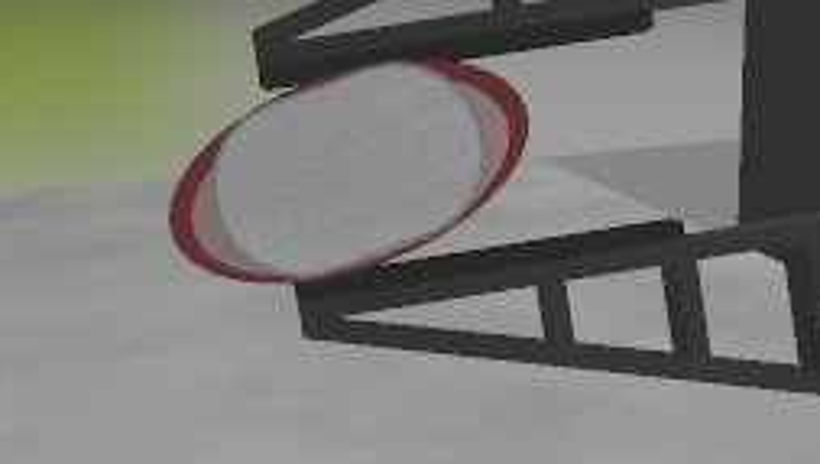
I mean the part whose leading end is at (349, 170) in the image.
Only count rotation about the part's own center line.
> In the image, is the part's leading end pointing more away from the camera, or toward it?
Toward

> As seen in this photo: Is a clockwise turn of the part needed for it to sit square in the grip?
Yes

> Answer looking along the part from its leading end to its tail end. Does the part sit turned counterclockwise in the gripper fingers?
Yes

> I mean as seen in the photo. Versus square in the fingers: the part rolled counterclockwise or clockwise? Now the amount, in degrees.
11° counterclockwise
